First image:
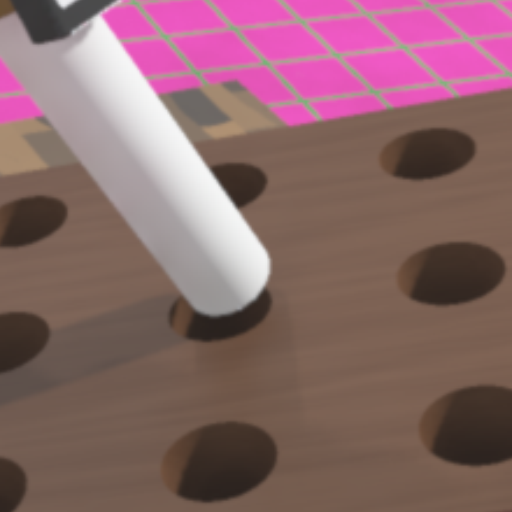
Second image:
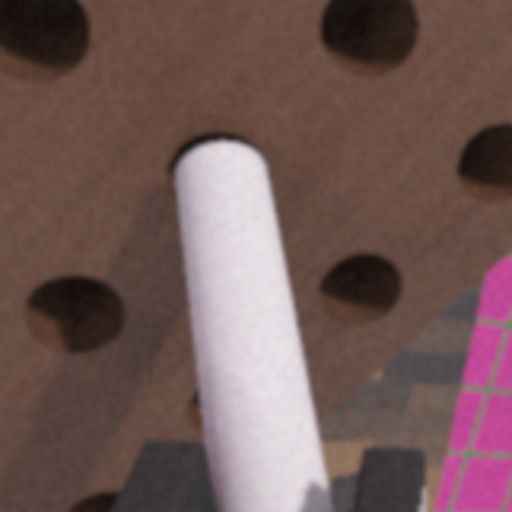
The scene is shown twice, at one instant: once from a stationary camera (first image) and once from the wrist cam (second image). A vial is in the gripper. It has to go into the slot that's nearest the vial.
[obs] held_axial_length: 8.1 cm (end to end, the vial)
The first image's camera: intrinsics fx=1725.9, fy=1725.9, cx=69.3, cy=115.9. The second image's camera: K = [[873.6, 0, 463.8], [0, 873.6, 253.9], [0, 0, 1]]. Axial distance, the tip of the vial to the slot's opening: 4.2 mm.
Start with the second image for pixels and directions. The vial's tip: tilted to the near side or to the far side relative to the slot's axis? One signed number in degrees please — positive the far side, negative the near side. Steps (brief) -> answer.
Tip at (220, 170)
50 mm back along its center line: (259, 419)
If it were straight, that would be at (245, 331)
The difference has a component of 103.6 px to the far side
At about 5.76 px/mm, that's 103.6 / 5.76 = 18.0 mm
Its back end leans asin(18.0 / 50) = 21° that way, so its tip points to the near side
Answer: -21
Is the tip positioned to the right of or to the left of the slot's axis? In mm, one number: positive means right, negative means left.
+0.7
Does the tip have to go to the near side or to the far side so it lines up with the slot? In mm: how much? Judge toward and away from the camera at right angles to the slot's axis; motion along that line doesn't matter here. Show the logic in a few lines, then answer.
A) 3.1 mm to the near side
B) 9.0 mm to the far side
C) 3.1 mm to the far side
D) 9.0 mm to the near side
The second image: tip at (220, 170), slot at (218, 176)
The first image: tip at (229, 279), slot at (219, 308)
Let g be the gap along the axis, d the offset away from the second image's camera, and s the offset to the right in the second image
s ≈ 0.7 mm
In the second image it looks -1.0 mm out along the axis: 0.43 g + 0.9 d = -1.0
In the first image it looks 4.3 mm out along the axis: 0.82 g - 0.38 d - 0.43 s = 4.3
Solving: g = 4.2 mm, d = -3.1 mm
Answer: C
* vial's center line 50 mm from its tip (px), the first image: (91, 92)
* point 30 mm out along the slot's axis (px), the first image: (181, 158)
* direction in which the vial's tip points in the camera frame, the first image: [0.47, 0.62, 0.63]
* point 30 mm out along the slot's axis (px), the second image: (230, 259)
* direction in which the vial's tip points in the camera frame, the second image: [-0.27, -0.77, 0.57]
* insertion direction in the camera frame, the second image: [-0.29, -0.50, 0.82]
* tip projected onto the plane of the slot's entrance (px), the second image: (219, 160)
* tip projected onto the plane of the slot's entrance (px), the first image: (234, 299)
